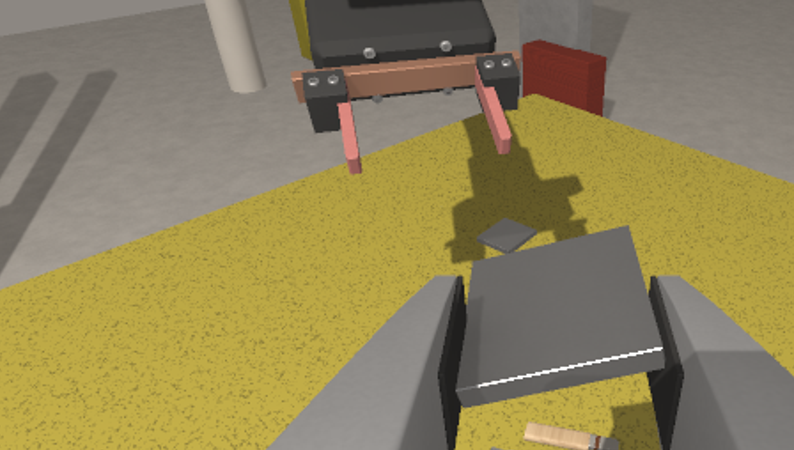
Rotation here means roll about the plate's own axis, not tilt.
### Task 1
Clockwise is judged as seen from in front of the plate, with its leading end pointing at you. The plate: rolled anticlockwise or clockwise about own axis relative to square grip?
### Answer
Clockwise
